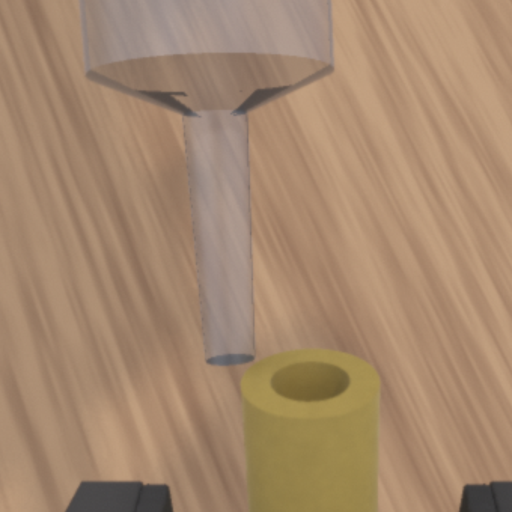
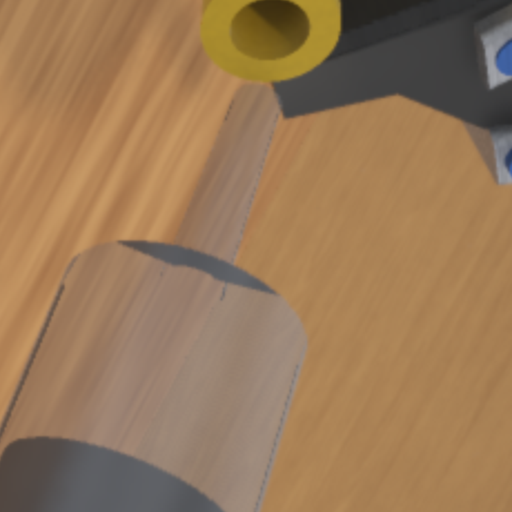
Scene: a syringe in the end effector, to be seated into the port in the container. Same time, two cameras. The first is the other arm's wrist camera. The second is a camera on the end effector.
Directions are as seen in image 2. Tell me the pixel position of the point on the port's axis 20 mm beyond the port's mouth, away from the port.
[267, 206]
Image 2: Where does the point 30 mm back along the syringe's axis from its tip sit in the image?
[154, 389]
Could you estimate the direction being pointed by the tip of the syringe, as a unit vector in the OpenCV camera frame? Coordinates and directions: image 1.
[0.05, 0.99, 0.13]
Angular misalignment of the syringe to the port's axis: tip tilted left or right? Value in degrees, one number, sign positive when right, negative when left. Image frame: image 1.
+1
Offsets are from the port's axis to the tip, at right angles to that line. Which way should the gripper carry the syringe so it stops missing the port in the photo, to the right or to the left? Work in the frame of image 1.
It should carry it to the right.
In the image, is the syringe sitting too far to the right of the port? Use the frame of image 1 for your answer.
No
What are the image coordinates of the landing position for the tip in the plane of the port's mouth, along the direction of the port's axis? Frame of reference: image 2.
[258, 95]
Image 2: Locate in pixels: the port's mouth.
[269, 29]
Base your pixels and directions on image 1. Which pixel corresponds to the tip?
[230, 359]
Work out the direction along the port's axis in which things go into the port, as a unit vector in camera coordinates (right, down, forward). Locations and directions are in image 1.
[0.02, 0.92, 0.38]
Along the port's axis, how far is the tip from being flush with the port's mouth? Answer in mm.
0.7 mm
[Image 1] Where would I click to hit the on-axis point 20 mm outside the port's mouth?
[304, 134]
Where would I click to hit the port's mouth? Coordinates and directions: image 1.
[310, 380]
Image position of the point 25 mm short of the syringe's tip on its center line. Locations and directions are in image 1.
[211, 53]
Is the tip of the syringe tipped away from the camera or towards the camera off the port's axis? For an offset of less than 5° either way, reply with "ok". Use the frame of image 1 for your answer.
towards
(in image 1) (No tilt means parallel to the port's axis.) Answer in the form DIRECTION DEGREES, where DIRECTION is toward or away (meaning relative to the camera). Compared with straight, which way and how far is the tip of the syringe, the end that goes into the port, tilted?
toward 15
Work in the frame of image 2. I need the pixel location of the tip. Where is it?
[257, 100]
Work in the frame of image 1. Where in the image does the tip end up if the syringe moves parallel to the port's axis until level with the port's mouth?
[231, 366]
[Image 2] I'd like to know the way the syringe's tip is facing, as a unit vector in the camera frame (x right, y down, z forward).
[0.38, -0.81, 0.45]
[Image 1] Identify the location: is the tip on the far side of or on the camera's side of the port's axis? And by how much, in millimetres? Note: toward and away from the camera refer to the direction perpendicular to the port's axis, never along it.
far side, 3.1 mm
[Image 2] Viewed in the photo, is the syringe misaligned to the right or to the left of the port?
Left
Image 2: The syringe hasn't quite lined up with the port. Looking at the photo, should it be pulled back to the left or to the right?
It should be pulled back to the right.
